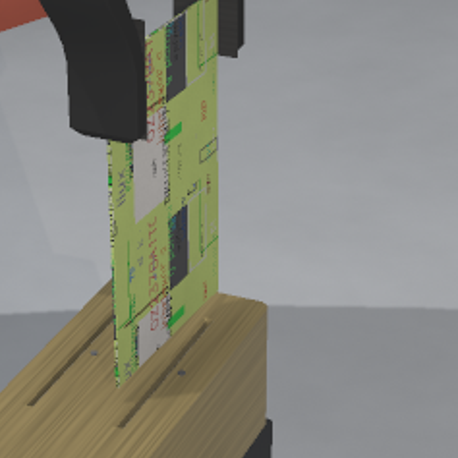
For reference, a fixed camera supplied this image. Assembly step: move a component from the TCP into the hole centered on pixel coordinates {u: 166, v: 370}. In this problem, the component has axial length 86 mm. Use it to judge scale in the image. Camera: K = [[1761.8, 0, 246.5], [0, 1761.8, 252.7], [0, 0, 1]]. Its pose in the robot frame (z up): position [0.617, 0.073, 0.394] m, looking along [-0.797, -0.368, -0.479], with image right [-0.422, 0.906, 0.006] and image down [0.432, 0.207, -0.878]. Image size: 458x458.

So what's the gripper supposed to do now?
Roll the component 4 deg counterclockwise, as seen from its top. Shift the component 1.0 mm left and 8.7 mm toward the camera. Then slide it straight in.
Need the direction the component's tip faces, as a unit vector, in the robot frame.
[0.00, 0.00, -1.00]
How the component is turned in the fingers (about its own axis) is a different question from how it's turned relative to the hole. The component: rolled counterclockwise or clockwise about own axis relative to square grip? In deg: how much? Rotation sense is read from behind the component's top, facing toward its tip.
4 deg clockwise
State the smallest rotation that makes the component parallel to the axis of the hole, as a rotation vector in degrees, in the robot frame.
[0, 0, 0]
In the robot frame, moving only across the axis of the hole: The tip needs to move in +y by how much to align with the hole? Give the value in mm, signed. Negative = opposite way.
3.2
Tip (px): (169, 336)
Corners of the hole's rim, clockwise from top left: (204, 320), (210, 321), (123, 425), (117, 423)
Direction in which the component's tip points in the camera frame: [-0.01, 0.88, 0.48]
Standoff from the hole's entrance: 4.6 mm
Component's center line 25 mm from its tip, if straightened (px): (167, 252)
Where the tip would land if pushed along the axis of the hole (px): (169, 351)
